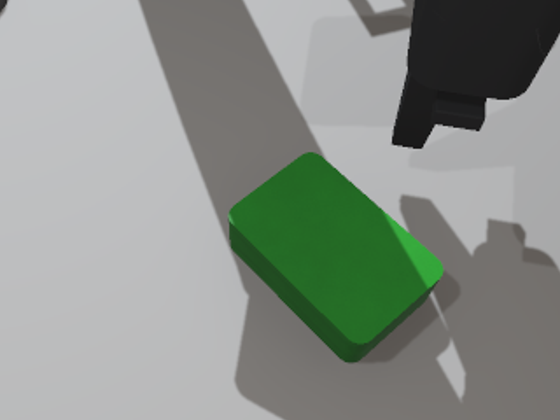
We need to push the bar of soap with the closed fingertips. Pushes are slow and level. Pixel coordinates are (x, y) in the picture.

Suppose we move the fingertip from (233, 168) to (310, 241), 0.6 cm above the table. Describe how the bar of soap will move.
It slides along with almost no turn.
